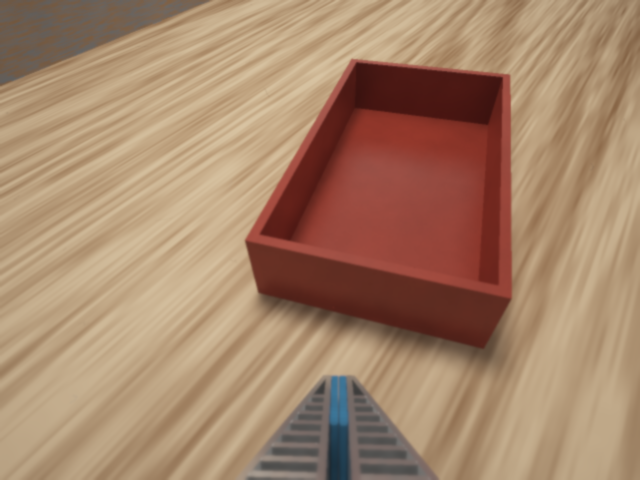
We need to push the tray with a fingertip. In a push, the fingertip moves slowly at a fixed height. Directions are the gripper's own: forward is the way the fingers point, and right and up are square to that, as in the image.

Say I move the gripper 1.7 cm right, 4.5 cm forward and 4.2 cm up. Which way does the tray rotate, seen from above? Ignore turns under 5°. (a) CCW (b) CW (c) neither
c

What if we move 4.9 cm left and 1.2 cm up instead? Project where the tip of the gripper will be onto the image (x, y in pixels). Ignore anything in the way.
(190, 362)

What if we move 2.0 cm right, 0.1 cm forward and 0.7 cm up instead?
(399, 380)

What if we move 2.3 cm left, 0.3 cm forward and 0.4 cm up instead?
(270, 383)
